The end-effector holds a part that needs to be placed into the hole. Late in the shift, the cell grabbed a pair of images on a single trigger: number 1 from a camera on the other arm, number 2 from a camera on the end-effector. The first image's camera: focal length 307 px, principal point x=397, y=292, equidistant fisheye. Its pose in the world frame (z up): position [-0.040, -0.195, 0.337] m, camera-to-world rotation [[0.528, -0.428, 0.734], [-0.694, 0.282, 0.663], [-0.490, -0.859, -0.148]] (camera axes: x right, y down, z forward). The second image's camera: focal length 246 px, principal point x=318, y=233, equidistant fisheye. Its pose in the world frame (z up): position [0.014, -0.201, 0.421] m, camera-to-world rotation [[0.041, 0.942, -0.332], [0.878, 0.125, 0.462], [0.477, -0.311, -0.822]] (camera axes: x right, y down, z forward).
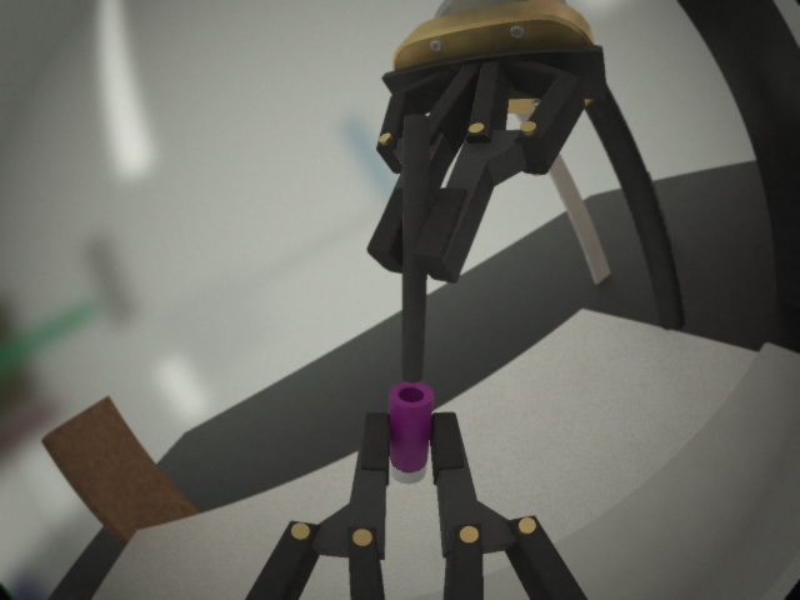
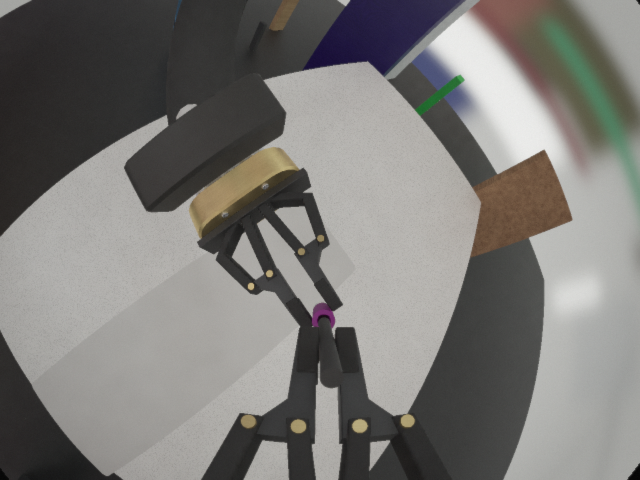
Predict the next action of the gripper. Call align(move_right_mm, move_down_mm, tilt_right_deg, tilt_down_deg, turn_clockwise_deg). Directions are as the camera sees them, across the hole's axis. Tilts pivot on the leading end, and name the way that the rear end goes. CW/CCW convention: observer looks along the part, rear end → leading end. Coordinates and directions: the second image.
align(0.0, 0.1, 0, 0, 0)
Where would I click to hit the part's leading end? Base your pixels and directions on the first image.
x=411, y=376
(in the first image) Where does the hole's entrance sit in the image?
x=411, y=393
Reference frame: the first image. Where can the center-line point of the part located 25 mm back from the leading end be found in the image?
x=414, y=297
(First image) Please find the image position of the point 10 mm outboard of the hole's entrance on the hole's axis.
x=412, y=366
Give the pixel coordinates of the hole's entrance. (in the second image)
x=323, y=320
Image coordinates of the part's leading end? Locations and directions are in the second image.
x=324, y=323
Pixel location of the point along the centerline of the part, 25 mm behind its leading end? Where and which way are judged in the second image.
x=325, y=334
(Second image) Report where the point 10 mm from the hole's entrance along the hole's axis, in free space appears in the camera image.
x=324, y=324
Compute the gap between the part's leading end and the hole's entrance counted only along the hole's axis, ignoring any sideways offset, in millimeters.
6
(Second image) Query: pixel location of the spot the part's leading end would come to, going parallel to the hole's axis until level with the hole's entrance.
x=323, y=320
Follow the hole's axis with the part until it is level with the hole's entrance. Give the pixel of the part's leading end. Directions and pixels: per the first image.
x=411, y=394
